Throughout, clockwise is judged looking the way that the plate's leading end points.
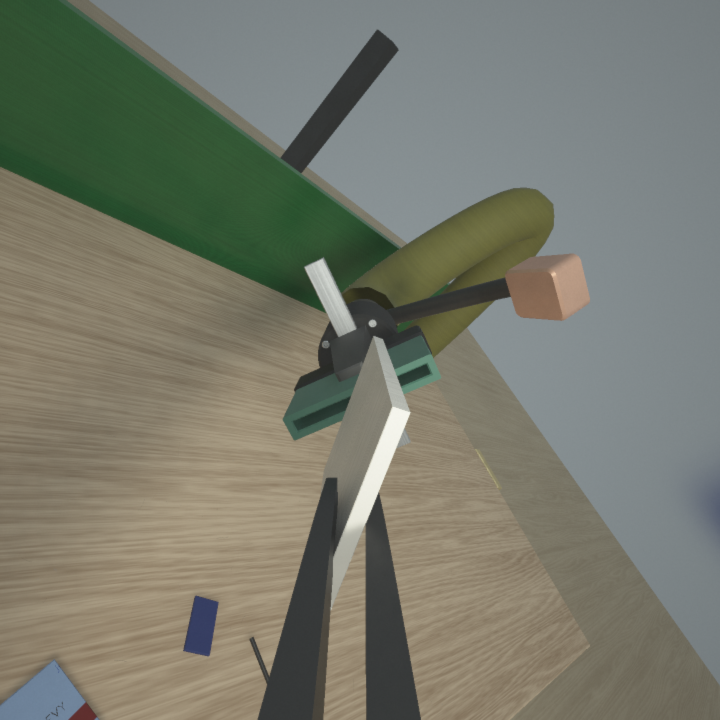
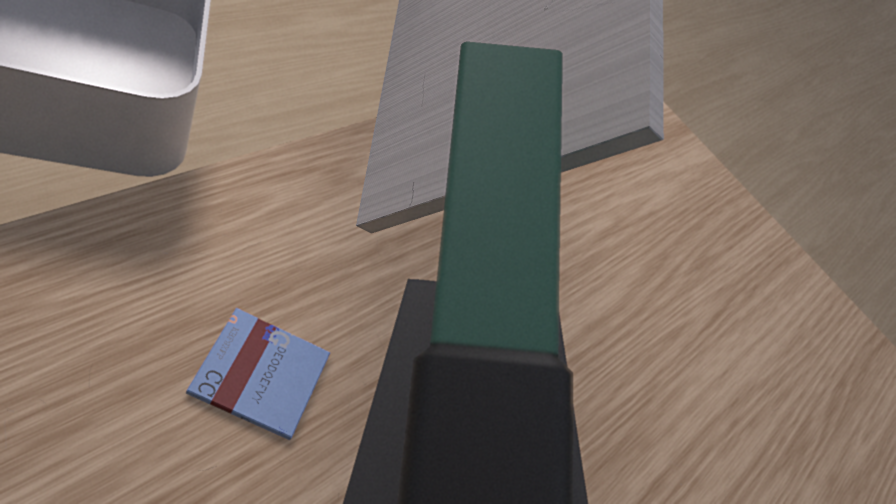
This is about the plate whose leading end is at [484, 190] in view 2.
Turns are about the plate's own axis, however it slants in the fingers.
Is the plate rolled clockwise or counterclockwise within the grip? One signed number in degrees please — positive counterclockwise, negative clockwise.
-19.9
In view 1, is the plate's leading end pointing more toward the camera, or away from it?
Away
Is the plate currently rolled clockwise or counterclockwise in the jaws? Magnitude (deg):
Clockwise, 19.9°
